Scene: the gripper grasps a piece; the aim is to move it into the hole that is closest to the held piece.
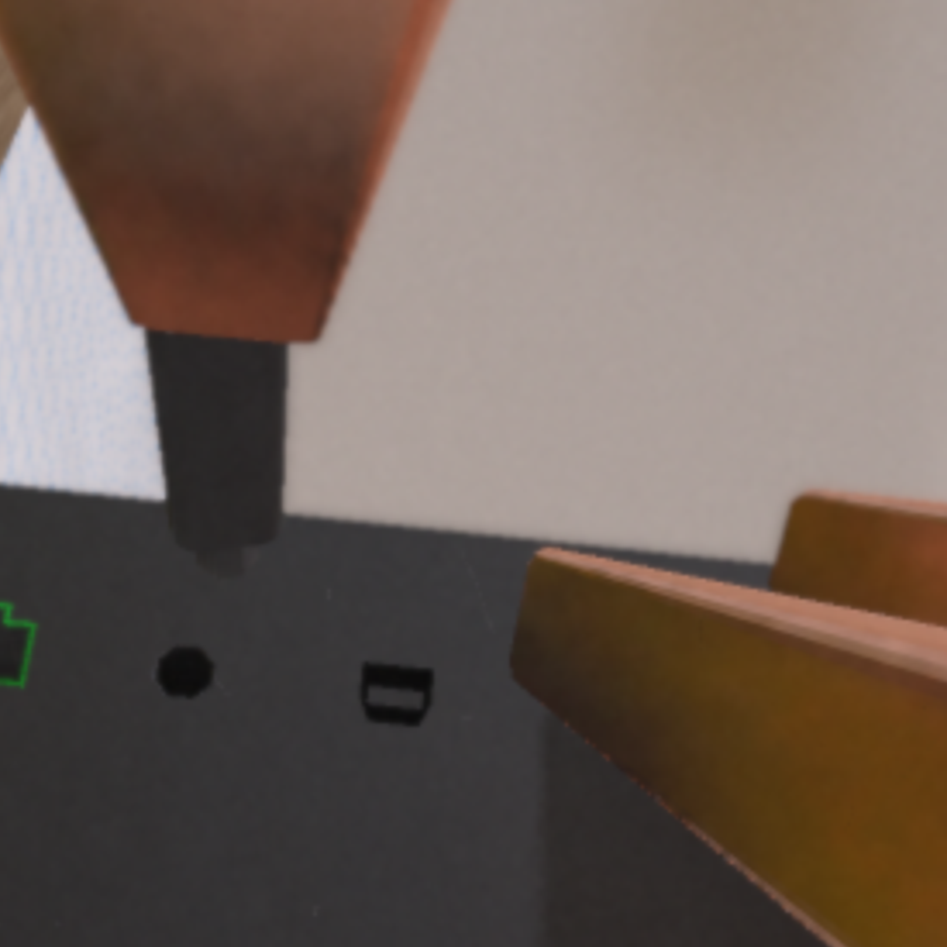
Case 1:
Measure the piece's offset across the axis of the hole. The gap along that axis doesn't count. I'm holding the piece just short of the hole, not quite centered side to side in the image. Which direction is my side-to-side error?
Rightward.
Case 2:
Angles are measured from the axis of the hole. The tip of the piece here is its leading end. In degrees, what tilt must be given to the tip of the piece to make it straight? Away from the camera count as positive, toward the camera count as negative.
-9°
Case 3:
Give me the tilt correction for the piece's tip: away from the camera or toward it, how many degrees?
Toward the camera, 9°
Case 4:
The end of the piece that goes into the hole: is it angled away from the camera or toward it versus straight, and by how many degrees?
Away from the camera, 9°
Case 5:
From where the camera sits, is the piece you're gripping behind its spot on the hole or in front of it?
In front
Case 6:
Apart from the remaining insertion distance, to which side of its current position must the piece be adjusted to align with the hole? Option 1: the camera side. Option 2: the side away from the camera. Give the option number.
2
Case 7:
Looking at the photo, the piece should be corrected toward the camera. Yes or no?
No
